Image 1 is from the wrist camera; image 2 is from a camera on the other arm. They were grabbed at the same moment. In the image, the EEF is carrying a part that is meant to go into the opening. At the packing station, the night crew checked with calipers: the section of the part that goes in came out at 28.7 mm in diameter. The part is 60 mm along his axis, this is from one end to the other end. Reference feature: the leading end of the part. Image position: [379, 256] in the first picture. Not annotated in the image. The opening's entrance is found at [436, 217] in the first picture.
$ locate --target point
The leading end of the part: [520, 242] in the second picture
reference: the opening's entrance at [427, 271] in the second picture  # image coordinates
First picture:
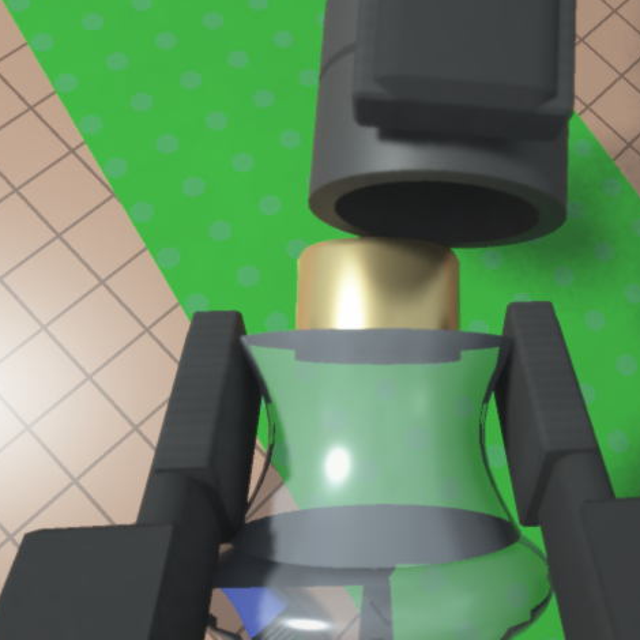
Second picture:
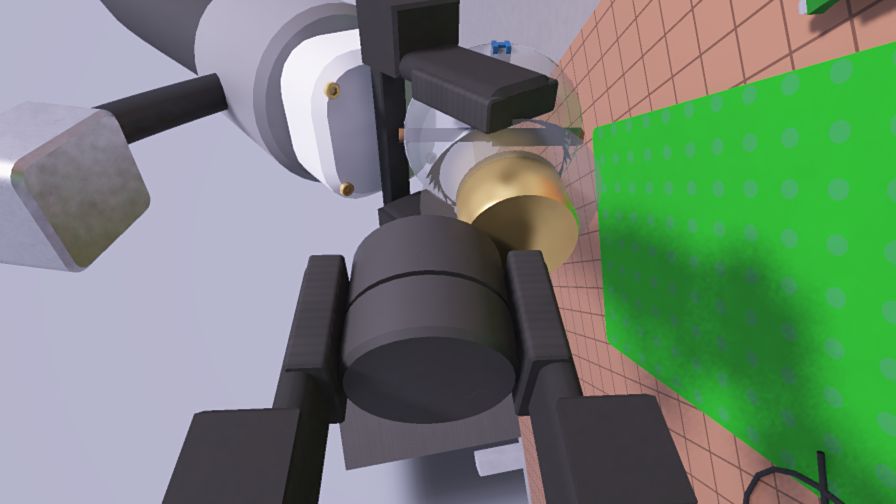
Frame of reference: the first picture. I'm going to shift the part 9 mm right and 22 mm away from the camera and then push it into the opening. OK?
Not yet. That move goes the wrong way. Swing the part's tail end 3° left, pivoting on its tip. Move the part 9 mm right and 22 mm toward the camera. Then slide it straight in.
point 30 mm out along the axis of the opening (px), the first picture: [424, 428]
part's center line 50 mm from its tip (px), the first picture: [377, 548]
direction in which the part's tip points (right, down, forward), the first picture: [0.00, -0.99, 0.15]
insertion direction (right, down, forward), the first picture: [0.06, -0.99, 0.15]
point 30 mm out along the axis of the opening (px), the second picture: [425, 197]
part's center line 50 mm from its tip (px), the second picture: [494, 142]
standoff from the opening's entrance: 1 mm
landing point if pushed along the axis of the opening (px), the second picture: [521, 246]
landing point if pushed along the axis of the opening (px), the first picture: [380, 249]
